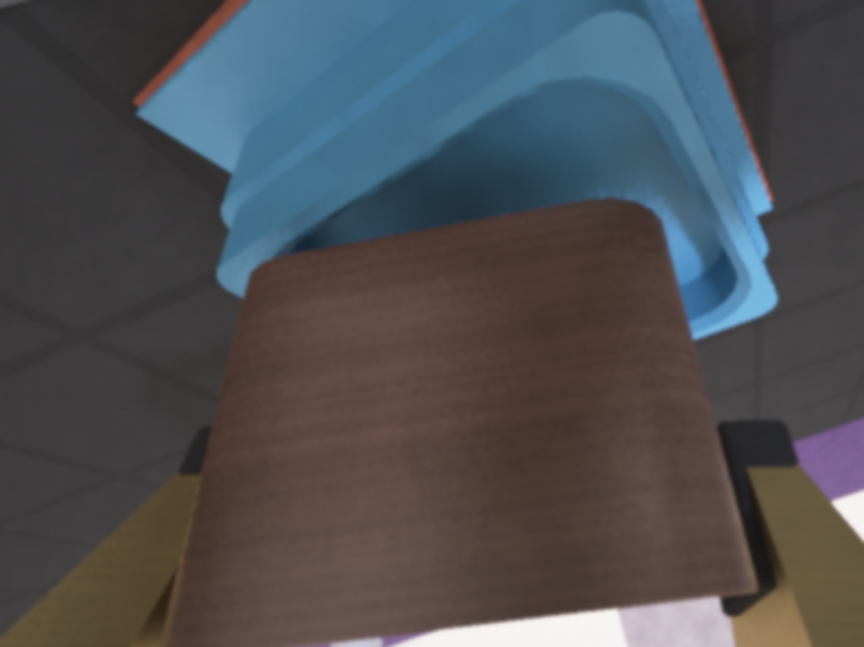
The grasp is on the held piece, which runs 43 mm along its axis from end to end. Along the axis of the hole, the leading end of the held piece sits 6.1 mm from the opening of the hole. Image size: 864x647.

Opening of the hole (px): (533, 295)
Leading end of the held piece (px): (494, 333)
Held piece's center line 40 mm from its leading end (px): (505, 593)
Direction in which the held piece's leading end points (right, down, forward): [-0.11, -0.86, 0.49]
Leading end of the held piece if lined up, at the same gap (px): (536, 324)
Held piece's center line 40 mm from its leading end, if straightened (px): (505, 592)
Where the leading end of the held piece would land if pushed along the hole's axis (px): (493, 304)

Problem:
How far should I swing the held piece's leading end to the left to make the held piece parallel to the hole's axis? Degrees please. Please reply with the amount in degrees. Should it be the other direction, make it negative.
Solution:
0

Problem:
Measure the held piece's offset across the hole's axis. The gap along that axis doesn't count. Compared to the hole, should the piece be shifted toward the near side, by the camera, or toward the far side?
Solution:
Toward the near side, 1.9 mm.

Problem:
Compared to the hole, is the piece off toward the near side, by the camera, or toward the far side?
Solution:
Toward the far side, 1.9 mm.

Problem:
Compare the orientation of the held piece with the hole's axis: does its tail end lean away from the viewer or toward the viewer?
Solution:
Away

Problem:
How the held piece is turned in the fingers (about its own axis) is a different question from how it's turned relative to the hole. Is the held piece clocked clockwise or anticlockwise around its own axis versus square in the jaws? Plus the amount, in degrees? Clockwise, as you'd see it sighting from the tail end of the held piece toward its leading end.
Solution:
Anticlockwise, 9°

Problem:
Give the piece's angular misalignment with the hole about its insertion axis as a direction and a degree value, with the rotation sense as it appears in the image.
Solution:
clockwise 23 deg

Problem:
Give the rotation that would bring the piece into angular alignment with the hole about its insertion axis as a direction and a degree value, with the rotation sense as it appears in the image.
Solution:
anticlockwise 23 deg

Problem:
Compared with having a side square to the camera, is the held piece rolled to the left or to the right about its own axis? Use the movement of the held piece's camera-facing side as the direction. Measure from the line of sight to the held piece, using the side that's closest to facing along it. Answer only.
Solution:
Left
